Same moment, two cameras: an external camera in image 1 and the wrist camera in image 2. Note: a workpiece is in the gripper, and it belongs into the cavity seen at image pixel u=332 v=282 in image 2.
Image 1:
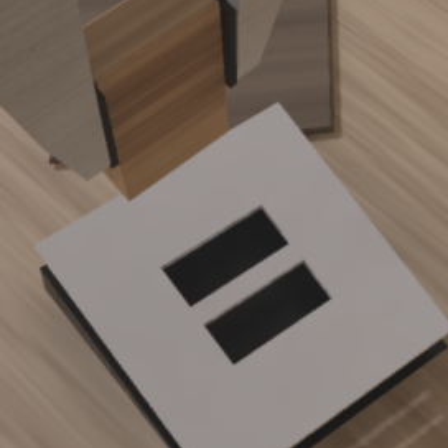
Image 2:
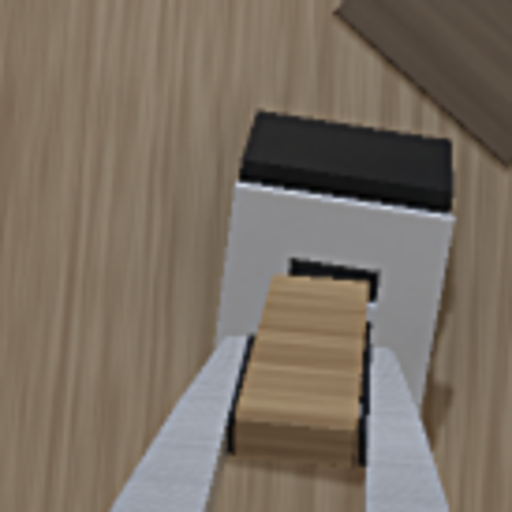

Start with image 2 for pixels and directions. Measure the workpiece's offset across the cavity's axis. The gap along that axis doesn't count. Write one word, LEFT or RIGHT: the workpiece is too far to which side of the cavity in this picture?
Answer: LEFT
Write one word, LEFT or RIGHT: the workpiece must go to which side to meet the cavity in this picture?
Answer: RIGHT
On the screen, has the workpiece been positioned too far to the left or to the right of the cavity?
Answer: It has been positioned too far to the left.
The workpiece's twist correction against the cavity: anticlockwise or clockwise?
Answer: The twist correction is clockwise.
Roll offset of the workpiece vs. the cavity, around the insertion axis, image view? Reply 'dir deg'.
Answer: ccw 5
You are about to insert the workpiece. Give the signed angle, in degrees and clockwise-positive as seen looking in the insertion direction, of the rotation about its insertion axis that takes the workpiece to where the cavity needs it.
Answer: +5°
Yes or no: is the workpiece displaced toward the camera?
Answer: Yes
